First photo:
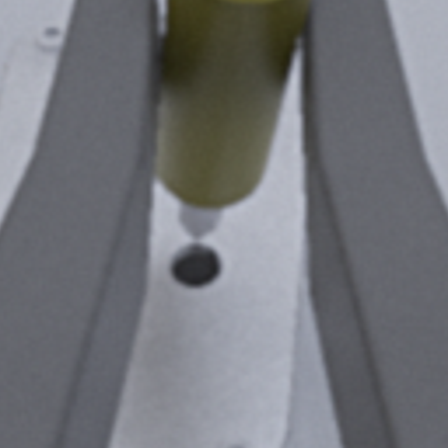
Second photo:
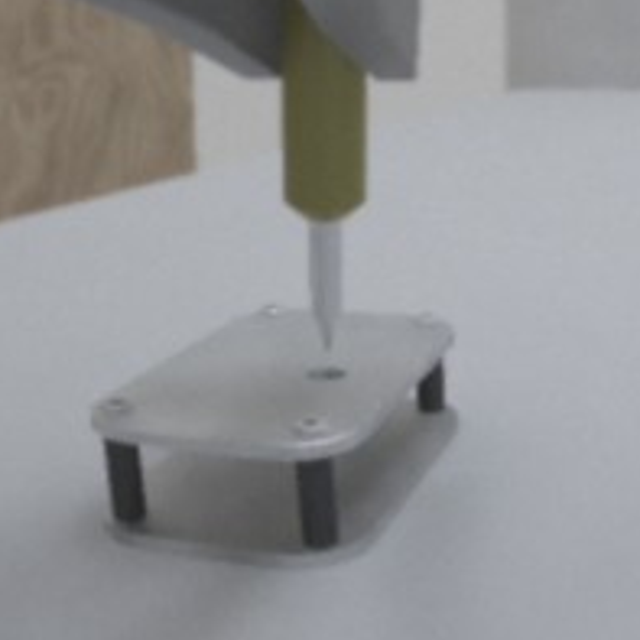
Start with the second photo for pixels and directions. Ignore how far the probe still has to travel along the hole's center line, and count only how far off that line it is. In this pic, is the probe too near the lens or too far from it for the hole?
Too far

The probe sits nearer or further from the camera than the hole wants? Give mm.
Further, 2 mm.

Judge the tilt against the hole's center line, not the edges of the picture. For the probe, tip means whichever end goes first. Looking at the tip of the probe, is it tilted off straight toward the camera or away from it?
Away
